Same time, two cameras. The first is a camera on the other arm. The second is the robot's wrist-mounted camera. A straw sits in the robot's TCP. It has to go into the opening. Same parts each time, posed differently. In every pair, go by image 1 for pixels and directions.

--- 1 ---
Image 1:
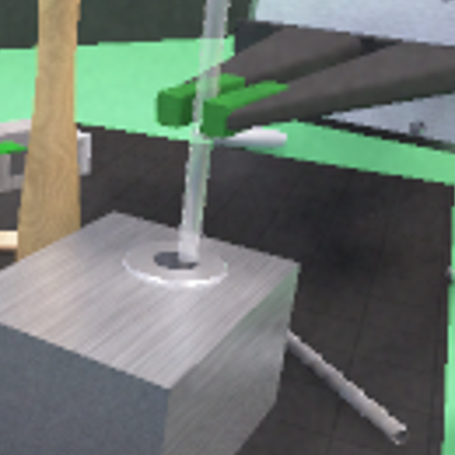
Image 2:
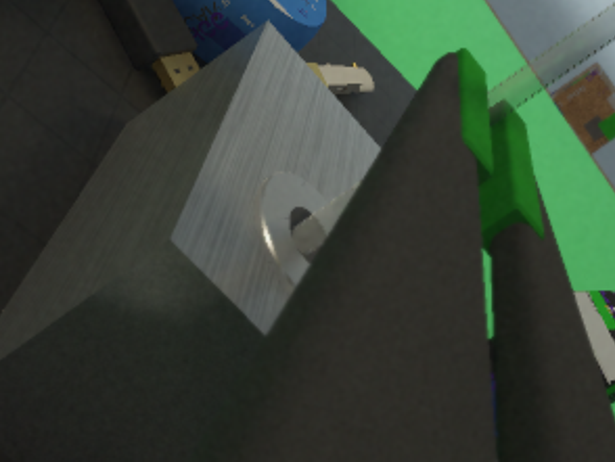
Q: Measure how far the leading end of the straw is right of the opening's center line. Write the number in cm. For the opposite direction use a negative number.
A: 0.28
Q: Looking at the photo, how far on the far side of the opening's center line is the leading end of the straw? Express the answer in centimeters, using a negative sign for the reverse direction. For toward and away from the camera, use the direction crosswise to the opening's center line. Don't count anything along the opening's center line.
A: 0.18
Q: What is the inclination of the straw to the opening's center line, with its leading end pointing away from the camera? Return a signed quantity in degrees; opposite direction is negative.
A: 0
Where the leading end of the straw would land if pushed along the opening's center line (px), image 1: [187, 259]
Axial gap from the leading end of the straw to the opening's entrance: 0.02 cm

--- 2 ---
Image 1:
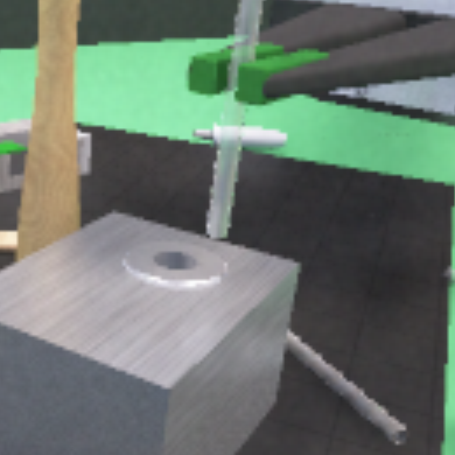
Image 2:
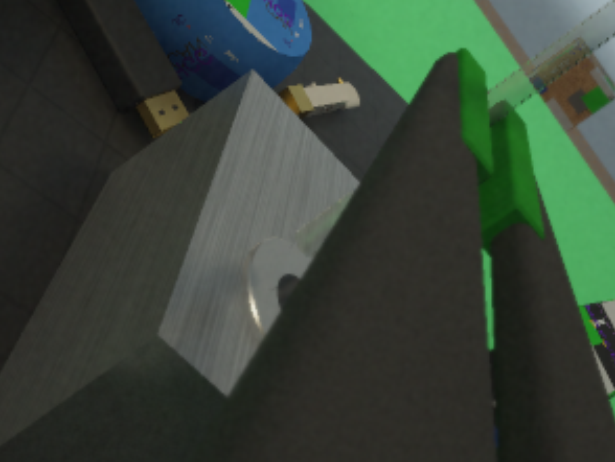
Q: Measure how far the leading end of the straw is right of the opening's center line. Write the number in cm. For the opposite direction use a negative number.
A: 0.89
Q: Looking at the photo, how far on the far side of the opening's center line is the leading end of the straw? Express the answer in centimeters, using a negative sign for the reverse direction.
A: -0.30
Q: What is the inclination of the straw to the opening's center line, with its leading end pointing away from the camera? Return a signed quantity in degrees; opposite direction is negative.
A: 0
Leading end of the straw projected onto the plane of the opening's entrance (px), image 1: [211, 270]
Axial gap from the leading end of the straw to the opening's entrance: 0.93 cm

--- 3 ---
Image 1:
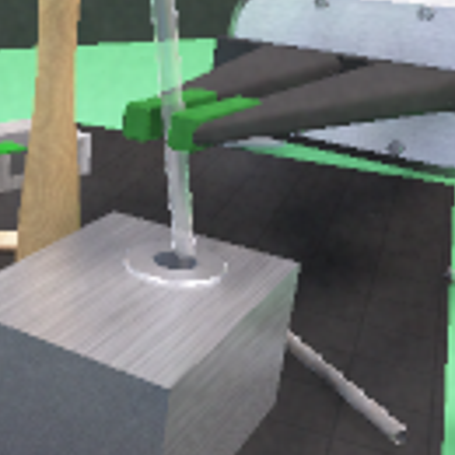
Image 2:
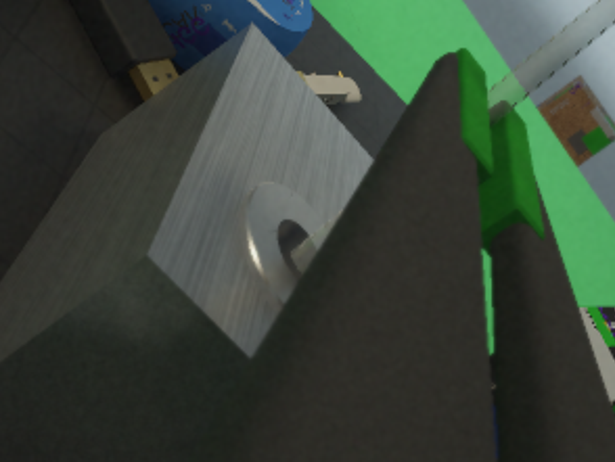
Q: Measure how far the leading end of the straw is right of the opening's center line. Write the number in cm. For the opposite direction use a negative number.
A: 0.20
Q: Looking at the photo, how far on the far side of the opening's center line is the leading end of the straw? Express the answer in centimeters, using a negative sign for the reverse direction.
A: 0.37
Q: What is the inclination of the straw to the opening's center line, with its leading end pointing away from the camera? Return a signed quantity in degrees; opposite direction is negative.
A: 12
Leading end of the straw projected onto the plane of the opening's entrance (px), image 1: [184, 255]
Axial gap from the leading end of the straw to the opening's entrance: 0.10 cm
